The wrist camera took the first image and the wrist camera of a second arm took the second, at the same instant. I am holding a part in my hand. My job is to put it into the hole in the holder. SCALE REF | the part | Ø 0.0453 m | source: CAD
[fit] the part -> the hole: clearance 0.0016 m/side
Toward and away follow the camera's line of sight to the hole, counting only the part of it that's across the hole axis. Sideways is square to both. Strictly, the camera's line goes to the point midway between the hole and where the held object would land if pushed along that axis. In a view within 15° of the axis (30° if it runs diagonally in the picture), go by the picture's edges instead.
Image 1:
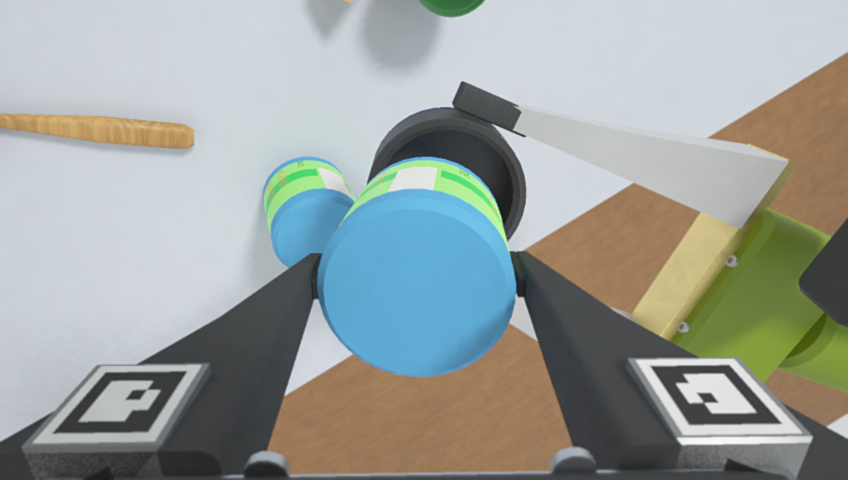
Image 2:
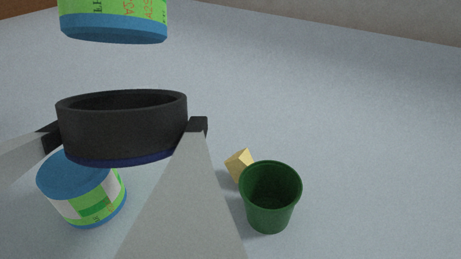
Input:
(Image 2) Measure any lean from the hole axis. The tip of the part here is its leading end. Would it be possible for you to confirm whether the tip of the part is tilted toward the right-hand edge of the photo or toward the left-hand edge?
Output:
It is tilted toward the left-hand edge.
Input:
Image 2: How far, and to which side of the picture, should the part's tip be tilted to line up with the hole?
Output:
3° to the right
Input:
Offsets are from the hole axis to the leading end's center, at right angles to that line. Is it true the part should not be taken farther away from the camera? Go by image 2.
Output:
Yes
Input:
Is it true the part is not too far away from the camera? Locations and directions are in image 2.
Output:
No
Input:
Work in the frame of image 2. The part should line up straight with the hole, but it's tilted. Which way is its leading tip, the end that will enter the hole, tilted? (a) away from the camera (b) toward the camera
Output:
b
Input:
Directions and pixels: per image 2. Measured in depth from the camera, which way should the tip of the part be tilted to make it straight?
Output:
Away from the camera
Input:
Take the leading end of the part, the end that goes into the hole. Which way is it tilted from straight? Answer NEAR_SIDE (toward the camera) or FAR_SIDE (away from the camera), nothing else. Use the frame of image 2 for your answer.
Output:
NEAR_SIDE
